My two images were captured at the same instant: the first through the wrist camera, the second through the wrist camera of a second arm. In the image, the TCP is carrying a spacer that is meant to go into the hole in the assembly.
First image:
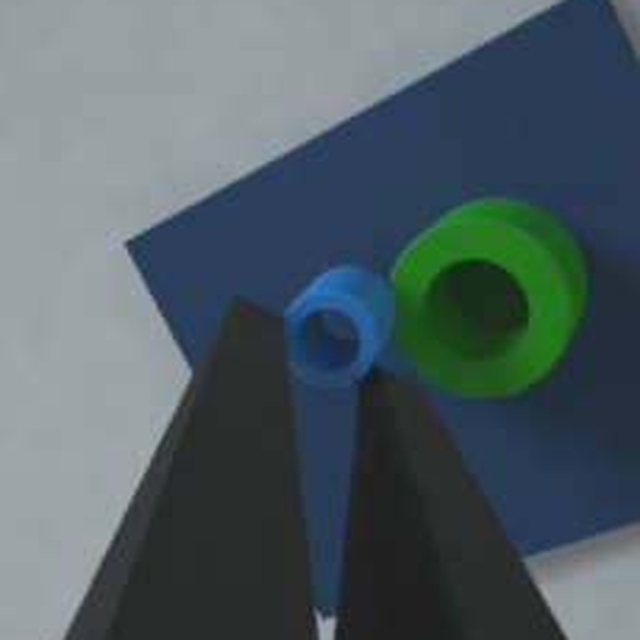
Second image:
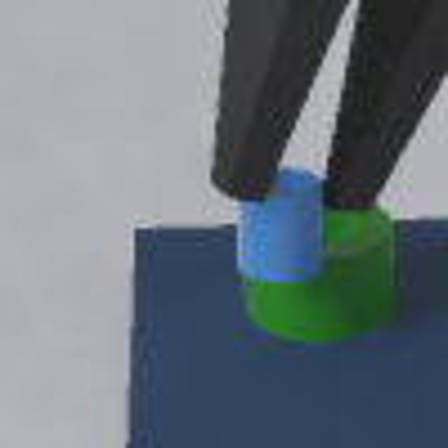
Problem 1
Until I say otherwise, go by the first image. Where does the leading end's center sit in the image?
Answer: x=349, y=311
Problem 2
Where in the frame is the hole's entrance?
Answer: x=475, y=310
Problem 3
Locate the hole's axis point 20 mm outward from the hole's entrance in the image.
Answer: x=440, y=354
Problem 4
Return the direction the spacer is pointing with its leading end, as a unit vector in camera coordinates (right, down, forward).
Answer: [0.24, -0.26, 0.94]
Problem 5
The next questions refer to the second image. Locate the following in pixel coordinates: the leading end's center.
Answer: x=279, y=266
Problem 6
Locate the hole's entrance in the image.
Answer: x=318, y=223
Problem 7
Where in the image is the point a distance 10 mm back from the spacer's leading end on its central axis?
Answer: x=280, y=208
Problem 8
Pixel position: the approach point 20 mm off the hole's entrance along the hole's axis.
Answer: x=316, y=115
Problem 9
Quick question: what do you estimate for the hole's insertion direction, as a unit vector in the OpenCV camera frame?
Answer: [-0.06, 0.84, 0.53]
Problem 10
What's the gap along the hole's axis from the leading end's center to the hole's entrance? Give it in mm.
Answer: 1.1 mm
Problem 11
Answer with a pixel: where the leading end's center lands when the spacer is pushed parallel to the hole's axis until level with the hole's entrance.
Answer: x=279, y=272
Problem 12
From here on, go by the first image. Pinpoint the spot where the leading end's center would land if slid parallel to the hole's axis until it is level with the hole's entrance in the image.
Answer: x=351, y=309
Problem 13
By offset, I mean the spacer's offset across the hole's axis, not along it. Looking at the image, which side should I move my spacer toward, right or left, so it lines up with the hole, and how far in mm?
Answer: Right, 17.8 mm
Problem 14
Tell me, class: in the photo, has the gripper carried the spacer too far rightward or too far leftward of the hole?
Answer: It has carried it too far leftward.
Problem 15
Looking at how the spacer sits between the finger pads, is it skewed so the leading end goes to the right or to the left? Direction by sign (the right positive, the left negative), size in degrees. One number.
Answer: 16
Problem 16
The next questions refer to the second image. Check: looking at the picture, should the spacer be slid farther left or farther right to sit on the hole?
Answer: Farther right
